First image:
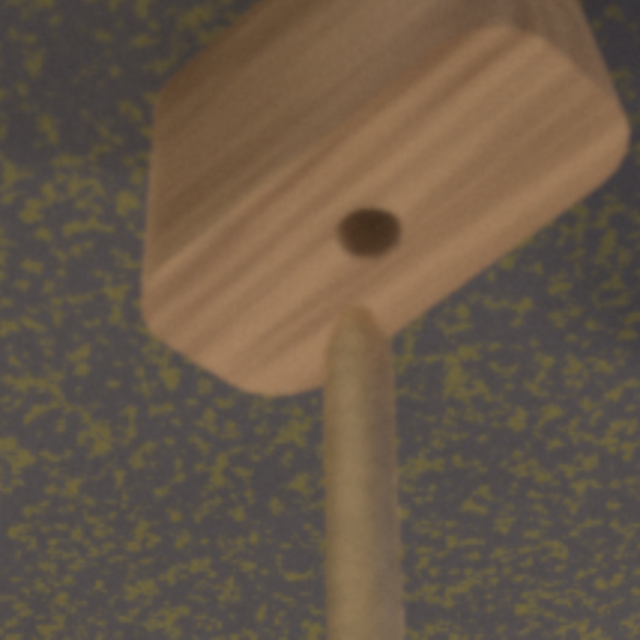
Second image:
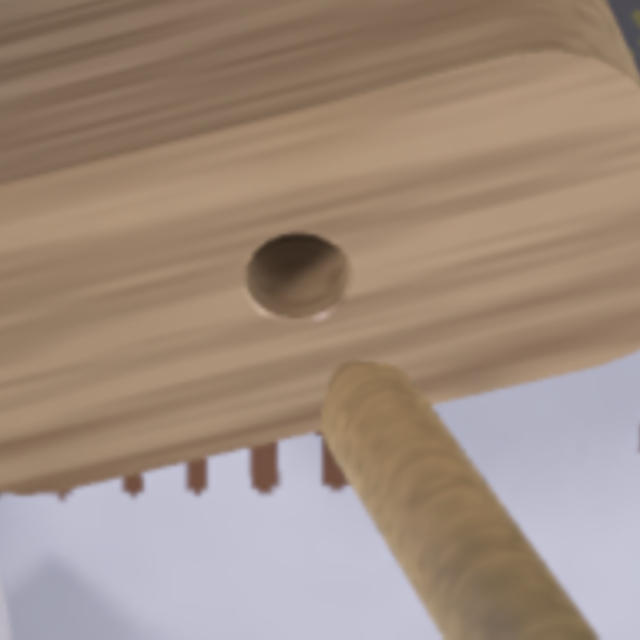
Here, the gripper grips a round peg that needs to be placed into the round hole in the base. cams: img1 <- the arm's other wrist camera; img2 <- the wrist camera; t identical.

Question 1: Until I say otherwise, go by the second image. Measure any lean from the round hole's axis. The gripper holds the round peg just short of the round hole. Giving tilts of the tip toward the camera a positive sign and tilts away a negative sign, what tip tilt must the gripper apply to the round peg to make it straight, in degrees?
+14°
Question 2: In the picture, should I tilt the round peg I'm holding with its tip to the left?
No
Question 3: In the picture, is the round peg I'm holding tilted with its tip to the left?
Yes
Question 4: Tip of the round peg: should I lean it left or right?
Right.
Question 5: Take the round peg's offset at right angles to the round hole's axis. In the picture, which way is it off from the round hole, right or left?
right
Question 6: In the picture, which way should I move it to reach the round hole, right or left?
left
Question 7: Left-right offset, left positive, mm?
-1.8 mm
